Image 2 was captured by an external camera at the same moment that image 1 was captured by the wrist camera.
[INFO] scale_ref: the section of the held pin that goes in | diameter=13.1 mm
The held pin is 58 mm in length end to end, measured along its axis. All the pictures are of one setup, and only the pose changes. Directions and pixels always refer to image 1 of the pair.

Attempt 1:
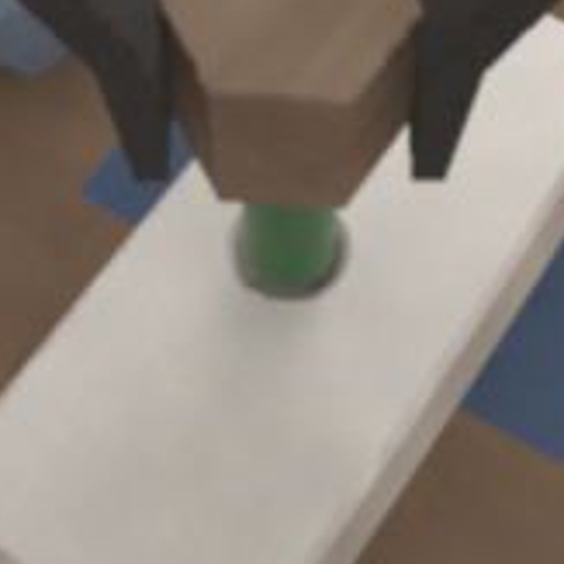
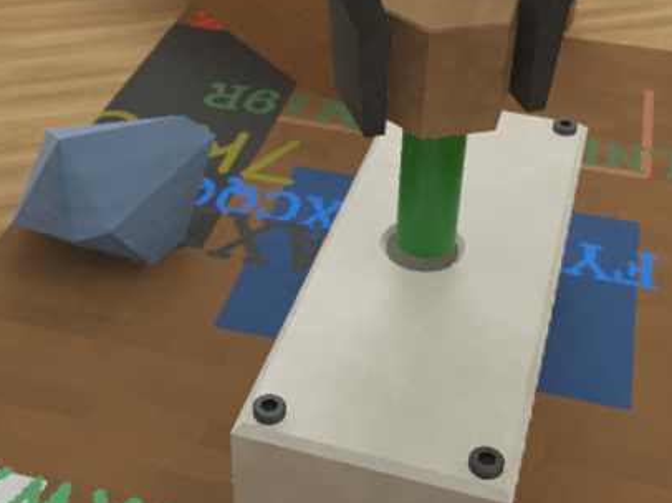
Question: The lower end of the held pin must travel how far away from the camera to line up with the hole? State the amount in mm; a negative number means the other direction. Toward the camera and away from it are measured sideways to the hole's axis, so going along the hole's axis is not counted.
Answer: 1.0
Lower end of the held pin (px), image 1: [289, 247]
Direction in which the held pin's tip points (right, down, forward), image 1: [0.01, 0.50, 0.87]

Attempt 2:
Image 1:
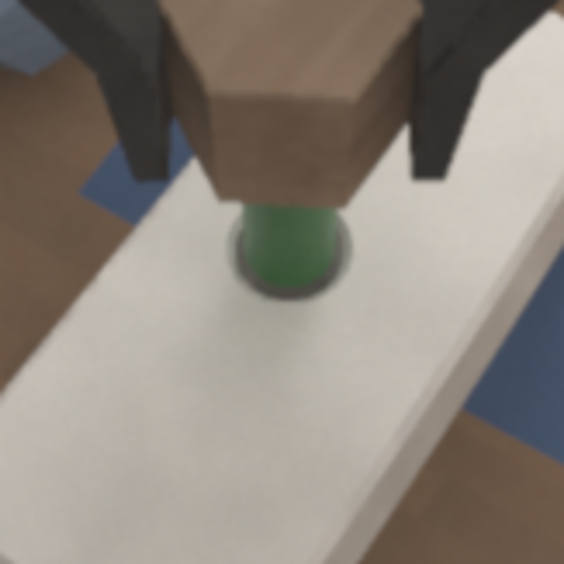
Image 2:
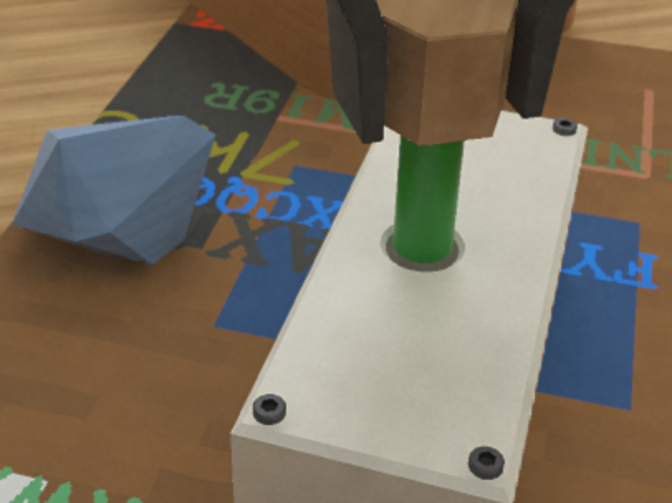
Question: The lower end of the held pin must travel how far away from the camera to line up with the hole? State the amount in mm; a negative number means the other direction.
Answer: 0.0
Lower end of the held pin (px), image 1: [289, 247]
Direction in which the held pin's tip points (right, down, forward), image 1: [0.01, 0.50, 0.87]
